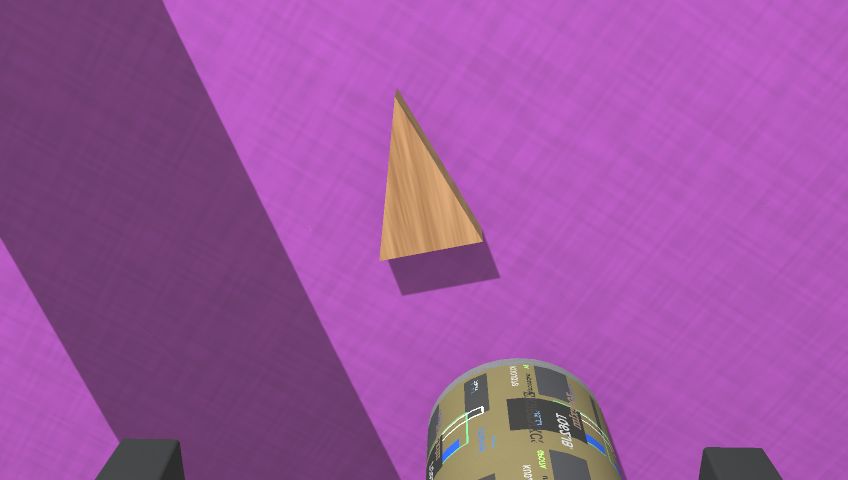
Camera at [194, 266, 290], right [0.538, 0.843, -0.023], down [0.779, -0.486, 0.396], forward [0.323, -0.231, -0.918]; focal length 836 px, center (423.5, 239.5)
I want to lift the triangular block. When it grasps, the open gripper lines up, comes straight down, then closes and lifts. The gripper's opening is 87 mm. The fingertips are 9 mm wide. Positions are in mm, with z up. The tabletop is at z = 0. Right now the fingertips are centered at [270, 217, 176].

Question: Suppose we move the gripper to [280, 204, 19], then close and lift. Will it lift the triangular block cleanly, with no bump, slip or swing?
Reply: No.

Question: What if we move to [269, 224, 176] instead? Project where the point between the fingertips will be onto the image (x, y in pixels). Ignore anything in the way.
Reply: [473, 444]

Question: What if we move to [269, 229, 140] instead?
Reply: [487, 320]

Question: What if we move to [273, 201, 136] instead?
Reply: [387, 386]

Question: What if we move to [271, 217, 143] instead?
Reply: [444, 365]
